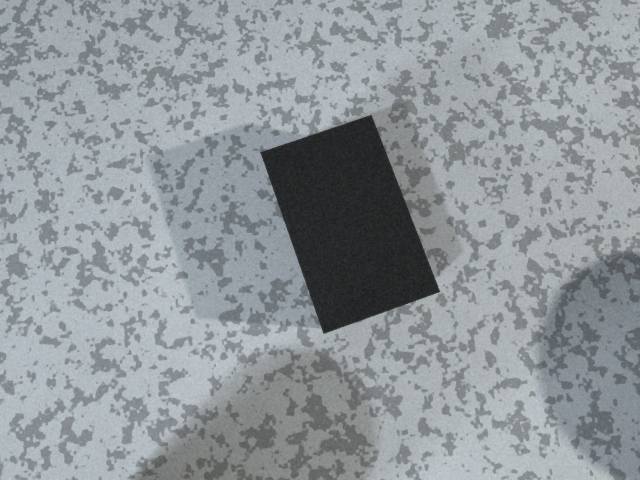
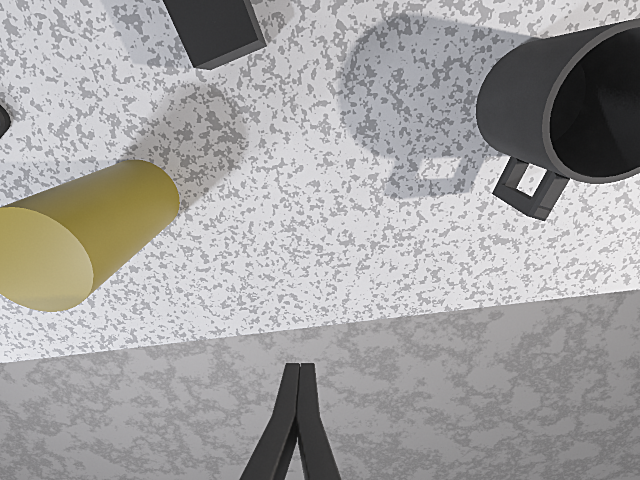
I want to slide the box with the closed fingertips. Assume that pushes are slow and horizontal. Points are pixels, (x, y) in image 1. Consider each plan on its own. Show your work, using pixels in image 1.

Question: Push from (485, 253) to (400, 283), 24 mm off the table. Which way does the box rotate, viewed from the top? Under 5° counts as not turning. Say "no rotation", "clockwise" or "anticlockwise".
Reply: Center of mass: (345, 228)
Looking along the push, its line passes 27 mm left of the center of mass.
Pushing on the left turns it clockwise.
Answer: clockwise

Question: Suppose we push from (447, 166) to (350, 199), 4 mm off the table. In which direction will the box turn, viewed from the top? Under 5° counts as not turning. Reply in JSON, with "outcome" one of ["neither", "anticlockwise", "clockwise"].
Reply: Center of mass: (345, 228)
Looking along the push, its line passes 13 mm right of the center of mass.
Pushing on the right turns it counterclockwise.
Answer: {"outcome": "anticlockwise"}

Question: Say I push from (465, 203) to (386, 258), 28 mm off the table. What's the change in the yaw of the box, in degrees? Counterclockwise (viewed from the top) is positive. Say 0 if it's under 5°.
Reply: Center of mass: (345, 228)
Looking along the push, its line passes 18 mm left of the center of mass.
Pushing on the left turns it clockwise.
Answer: -24
